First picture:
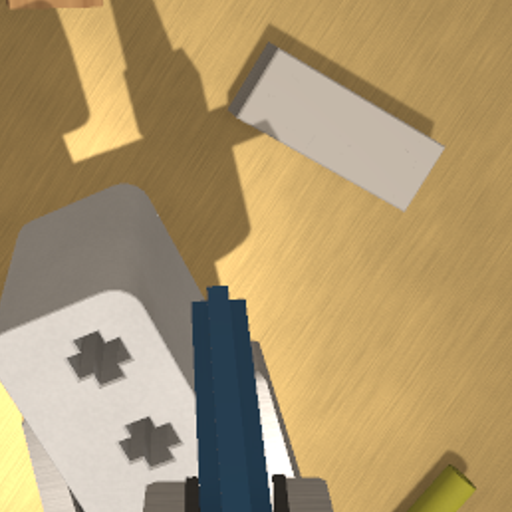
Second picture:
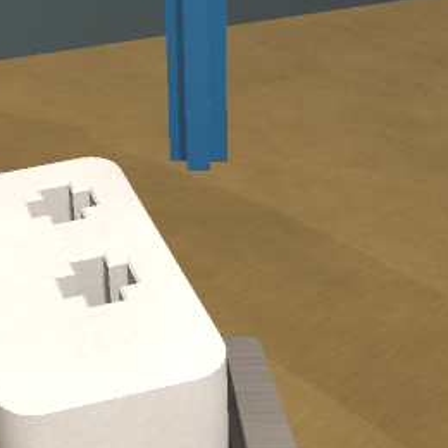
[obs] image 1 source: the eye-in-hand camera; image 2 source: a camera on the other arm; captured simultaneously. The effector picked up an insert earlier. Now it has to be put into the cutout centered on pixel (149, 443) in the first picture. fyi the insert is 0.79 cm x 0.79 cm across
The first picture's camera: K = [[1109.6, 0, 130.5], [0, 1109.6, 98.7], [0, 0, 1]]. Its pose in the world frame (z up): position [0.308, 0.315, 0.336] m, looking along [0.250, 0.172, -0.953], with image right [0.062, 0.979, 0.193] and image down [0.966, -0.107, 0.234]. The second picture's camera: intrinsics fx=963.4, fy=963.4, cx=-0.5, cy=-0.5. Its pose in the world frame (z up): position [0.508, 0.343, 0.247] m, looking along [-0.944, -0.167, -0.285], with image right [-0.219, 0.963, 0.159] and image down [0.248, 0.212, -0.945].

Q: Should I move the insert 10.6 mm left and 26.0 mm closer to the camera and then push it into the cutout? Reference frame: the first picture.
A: No. That move goes the wrong way. Twist the insert 21.9° counterclockwise, as seen from its tail end. Shift the insert 10.6 mm left and 26.0 mm farther from the camera. Then slide it straight in.
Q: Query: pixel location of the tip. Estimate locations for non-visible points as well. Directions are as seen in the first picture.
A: (218, 308)
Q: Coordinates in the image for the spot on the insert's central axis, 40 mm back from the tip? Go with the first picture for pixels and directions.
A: (235, 504)
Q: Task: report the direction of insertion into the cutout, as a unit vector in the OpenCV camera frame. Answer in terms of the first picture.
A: [0.04, -0.38, 0.92]
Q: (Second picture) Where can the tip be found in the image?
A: (198, 157)
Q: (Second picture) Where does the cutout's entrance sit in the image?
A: (96, 278)
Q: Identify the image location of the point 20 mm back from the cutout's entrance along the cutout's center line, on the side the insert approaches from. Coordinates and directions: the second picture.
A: (84, 133)
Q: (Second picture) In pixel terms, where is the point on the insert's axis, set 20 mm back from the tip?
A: (196, 27)
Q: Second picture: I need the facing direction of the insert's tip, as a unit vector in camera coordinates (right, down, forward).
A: [0.09, 0.93, 0.36]
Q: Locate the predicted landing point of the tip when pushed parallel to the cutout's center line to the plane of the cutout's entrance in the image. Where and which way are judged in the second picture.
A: (199, 167)
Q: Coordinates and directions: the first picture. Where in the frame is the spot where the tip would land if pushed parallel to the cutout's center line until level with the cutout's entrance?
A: (218, 301)
